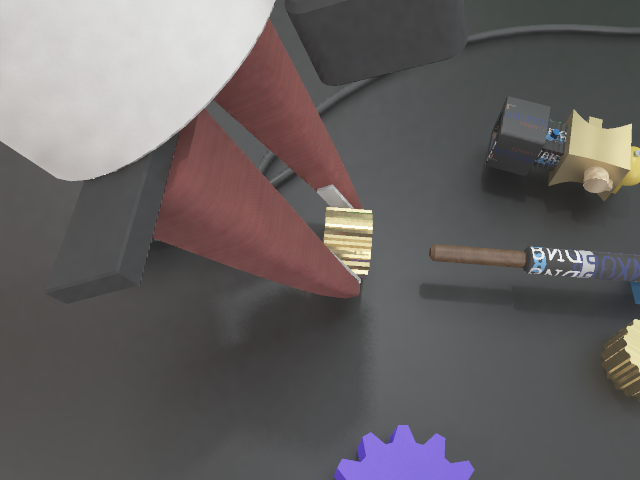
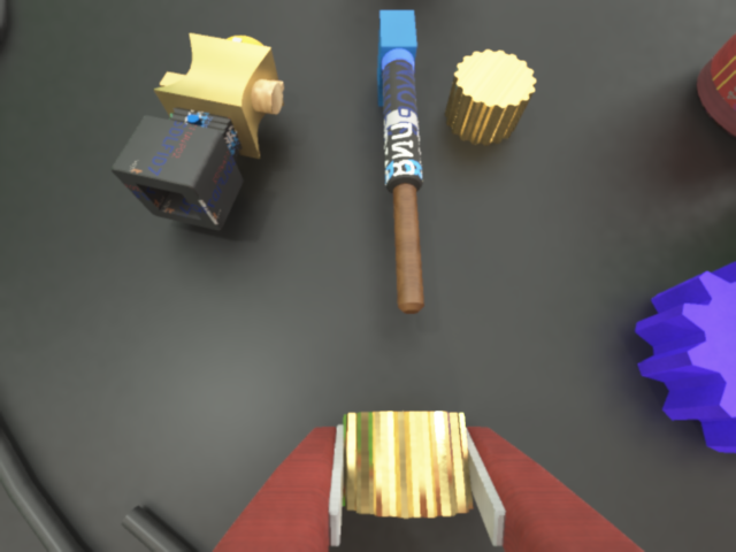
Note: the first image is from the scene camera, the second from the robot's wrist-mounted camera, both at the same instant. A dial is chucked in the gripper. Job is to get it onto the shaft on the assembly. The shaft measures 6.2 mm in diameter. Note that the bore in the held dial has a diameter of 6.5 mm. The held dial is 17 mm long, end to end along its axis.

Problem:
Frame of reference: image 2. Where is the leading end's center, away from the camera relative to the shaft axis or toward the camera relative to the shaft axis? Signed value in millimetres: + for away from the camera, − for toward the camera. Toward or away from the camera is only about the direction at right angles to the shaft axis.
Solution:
2
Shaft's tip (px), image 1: (430, 252)
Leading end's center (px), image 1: (368, 244)
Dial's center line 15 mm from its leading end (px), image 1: (328, 240)
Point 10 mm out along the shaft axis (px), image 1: (402, 250)
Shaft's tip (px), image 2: (411, 311)
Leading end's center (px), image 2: (402, 414)
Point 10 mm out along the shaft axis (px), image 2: (413, 355)
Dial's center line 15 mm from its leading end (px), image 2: (406, 495)
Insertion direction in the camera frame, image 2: [0.00, -0.92, 0.40]
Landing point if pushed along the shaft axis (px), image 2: (398, 314)
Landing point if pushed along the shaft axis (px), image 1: (428, 248)
